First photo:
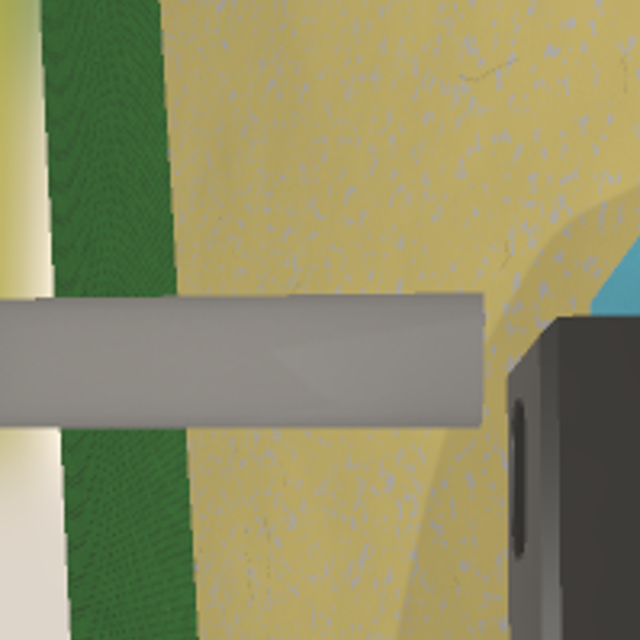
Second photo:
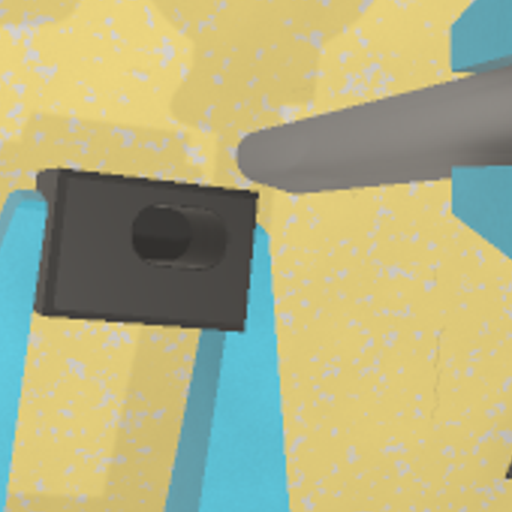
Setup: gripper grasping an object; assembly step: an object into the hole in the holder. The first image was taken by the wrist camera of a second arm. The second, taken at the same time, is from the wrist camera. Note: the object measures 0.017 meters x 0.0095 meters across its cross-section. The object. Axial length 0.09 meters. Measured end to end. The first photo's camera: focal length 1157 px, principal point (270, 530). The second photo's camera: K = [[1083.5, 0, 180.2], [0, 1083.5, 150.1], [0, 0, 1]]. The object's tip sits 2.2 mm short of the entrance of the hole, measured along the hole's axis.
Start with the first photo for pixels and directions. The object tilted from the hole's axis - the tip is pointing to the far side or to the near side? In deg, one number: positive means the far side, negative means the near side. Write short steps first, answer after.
If it were straight, the object would be seen about 83° from end-on
It's seen about 86° from end-on
Its back end leans 86 - 83 = 3° to the far side, so its tip points to the near side
Answer: -3
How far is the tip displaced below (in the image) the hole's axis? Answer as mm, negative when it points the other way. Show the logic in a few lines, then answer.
Tip at (481, 360), hole at (518, 479)
Gap along the axis ≈ 2.2 mm
Pushed straight in, it lands at (498, 360)
Its miss has a component of 118.6 px toward the top of the picture
Scale that way ≈ 8.38 px/mm
Offset = 118.6 / 8.38 = 14.2 mm
Answer: -14.2
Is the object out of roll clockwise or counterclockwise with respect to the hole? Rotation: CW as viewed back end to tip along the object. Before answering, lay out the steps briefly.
Across its tip, its midline runs from (480, 426) to (482, 293)
Matched to the hole, that would run from (481, 426) to (481, 295)
So it's rolled about 10° clockwise
Answer: clockwise
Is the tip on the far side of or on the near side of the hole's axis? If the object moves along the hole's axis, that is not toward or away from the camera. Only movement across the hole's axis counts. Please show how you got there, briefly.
The first photo: tip at (481, 360), hole at (518, 479)
The second photo: tip at (278, 162), hole at (180, 236)
Let g be the gap along the axis, d the offset away from the first photo's camera, and s the offset downward in the first photo
s ≈ -14.2 mm
In the first photo it looks 4.7 mm out along the axis: 0.99 g + 0.15 d + 0.01 s = 4.7
In the second photo it looks -15.8 mm across the axis (down is positive): -0.99 d - 0.12 s = -15.8
Solving: g = 2.2 mm, d = 17.7 mm
Answer: far side
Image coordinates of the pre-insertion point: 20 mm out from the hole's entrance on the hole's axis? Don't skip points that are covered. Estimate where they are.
(341, 479)
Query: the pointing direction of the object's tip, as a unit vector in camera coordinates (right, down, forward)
[0.99, 0.01, -0.11]
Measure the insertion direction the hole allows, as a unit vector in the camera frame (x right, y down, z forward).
[1.00, 0.00, -0.06]
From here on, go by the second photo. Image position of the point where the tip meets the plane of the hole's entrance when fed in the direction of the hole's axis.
(273, 163)
